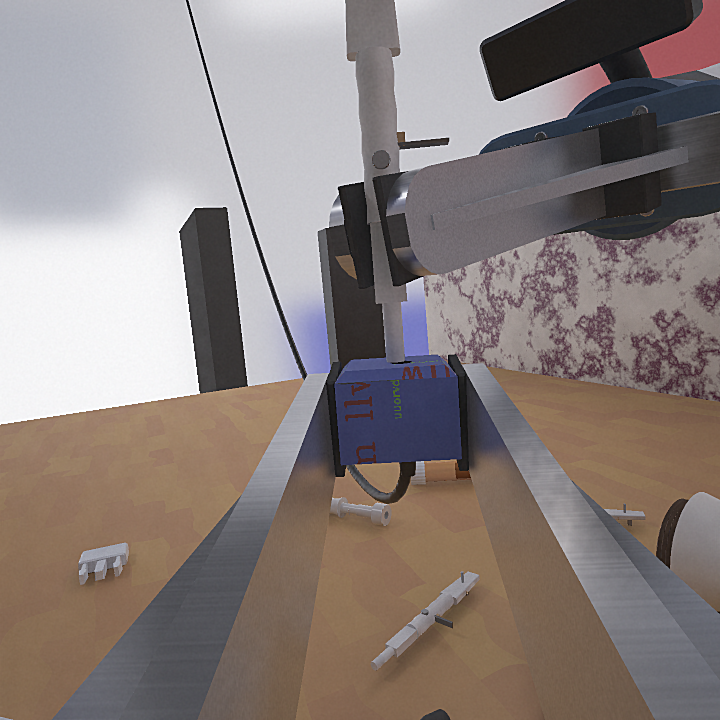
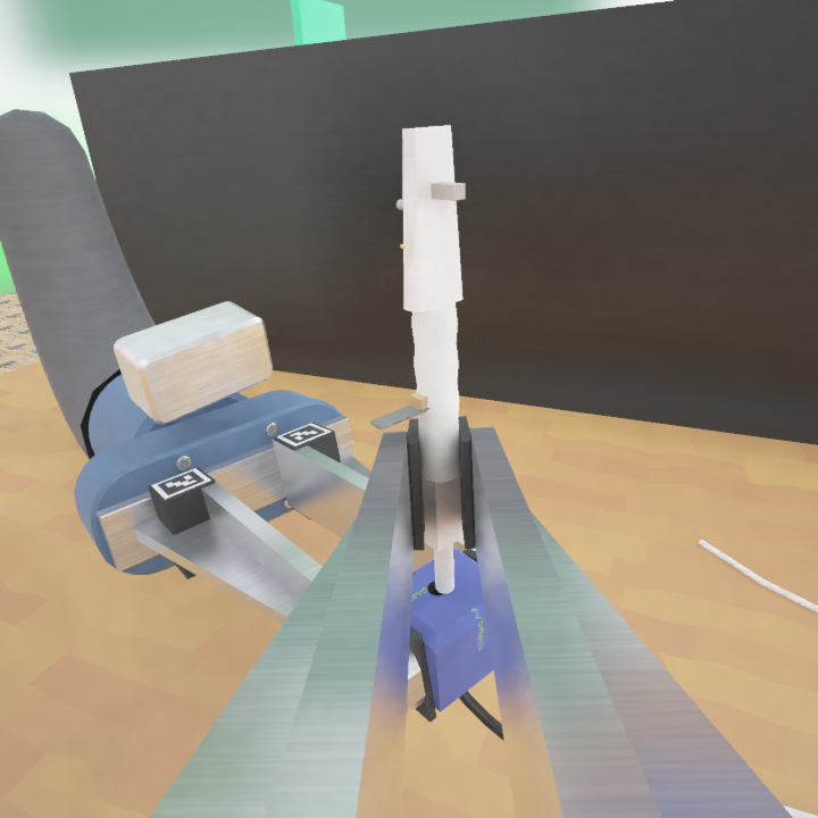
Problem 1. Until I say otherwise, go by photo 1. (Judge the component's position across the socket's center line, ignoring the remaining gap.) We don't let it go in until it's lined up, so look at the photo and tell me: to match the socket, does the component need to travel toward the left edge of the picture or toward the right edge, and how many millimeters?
Toward the right edge, 1.1 mm
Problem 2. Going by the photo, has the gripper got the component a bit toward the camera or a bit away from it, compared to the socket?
A bit away from the camera, 1.0 mm.
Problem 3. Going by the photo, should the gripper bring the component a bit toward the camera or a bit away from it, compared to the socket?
A bit toward the camera, 1.0 mm.
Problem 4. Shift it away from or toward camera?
Toward
